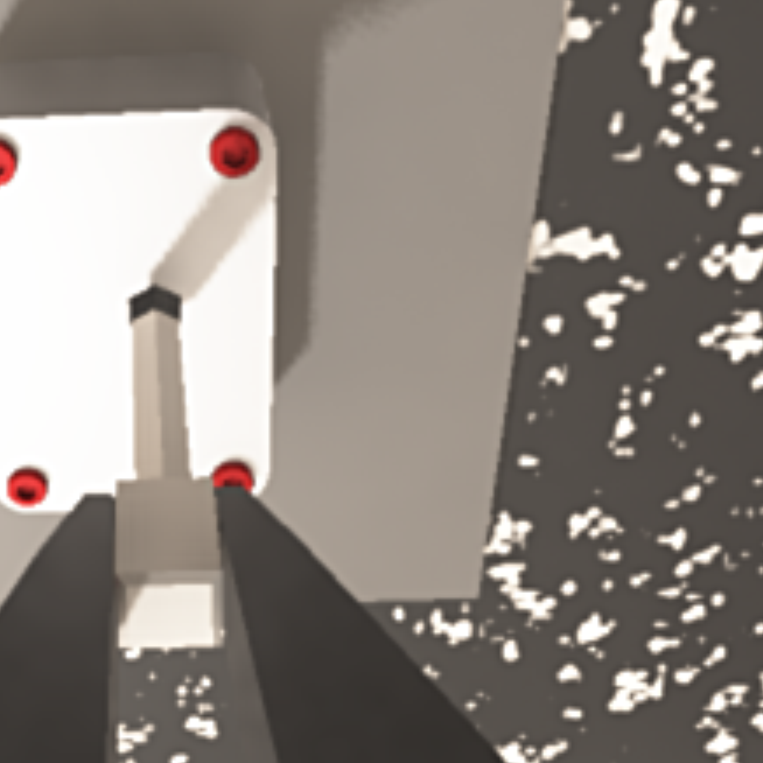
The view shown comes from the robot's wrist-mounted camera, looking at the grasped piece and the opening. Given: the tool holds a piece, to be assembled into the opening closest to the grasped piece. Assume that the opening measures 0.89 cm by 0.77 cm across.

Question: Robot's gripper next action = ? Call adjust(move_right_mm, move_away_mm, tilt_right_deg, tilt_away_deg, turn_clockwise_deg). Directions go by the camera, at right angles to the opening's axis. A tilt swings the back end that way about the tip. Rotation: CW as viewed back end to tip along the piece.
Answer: adjust(0.1, 0.1, 0, 0, 0)

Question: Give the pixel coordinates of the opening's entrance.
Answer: (154, 311)

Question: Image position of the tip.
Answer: (155, 331)

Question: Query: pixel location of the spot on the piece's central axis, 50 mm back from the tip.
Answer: (168, 589)

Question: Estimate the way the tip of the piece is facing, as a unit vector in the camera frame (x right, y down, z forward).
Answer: [0.01, -0.56, 0.83]

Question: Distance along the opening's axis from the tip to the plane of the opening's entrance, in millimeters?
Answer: 6 mm

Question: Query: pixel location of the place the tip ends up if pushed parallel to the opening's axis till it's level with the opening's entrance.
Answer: (154, 310)
